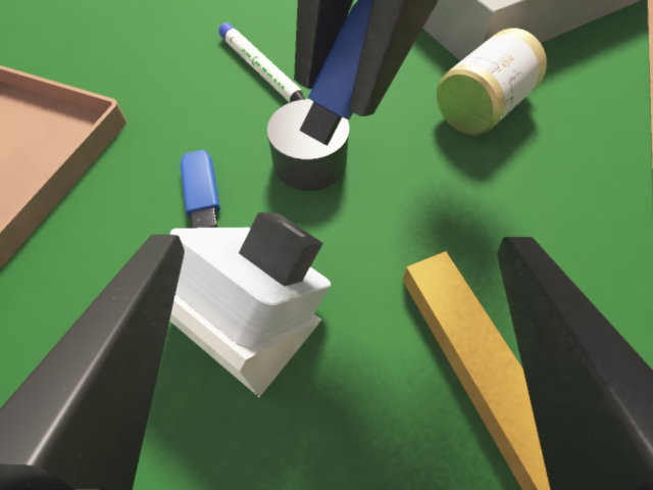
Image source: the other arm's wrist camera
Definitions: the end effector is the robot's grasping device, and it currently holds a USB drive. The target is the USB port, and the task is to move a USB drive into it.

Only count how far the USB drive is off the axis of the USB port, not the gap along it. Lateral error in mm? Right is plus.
-8.4 mm

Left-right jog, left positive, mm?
-8.4 mm
